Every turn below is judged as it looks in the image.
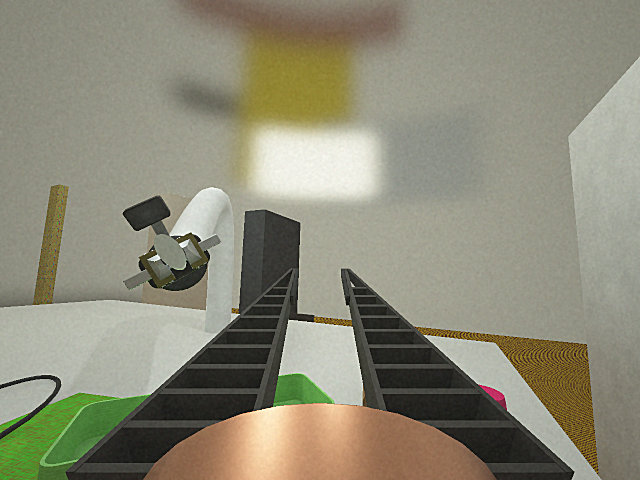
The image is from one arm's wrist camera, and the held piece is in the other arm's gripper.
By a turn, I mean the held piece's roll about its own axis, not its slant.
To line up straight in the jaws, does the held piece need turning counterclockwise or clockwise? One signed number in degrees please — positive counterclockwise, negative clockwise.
-5
